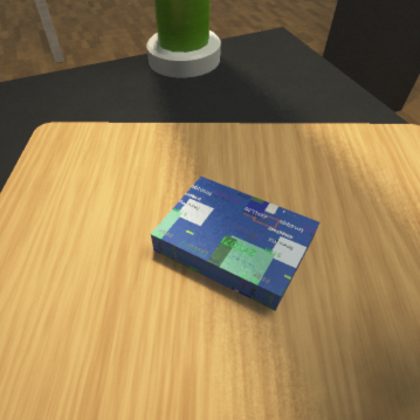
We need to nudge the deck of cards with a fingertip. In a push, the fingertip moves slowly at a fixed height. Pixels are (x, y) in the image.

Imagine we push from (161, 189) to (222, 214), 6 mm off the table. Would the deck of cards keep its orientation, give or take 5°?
No
